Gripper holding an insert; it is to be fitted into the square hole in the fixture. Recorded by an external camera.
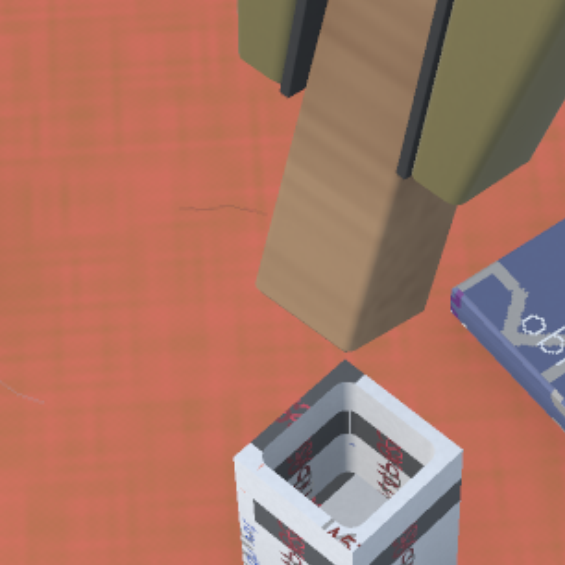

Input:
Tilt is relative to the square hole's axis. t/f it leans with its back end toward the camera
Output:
false
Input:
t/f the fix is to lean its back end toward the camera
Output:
true
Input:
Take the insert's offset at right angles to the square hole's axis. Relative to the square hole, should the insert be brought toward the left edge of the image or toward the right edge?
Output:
It should be brought toward the right edge.
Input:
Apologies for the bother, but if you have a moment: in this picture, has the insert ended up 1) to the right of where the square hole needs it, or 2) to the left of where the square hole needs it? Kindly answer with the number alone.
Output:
2
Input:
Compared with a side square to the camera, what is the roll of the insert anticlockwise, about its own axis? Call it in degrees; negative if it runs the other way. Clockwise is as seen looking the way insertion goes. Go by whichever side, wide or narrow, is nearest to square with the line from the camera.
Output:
-30.5
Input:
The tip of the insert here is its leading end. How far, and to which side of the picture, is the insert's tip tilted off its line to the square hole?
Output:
13.9° to the left
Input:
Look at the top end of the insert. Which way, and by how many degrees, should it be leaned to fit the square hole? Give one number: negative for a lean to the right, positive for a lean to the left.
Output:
+13.9°
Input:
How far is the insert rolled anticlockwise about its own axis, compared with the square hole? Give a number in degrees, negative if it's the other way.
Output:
+1.2
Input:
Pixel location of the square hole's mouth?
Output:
(348,453)
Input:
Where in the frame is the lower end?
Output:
(338,303)
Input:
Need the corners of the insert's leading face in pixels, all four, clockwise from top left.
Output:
(261,292), (332,255), (414,313), (345,352)
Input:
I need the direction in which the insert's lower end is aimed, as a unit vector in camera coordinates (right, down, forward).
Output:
[-0.25, 0.73, 0.64]
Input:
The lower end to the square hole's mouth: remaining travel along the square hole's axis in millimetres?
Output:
29.0 mm
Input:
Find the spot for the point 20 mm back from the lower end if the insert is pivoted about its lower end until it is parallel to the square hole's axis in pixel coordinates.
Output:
(336,181)
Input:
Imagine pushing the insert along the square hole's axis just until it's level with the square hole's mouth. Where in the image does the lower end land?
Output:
(342,453)
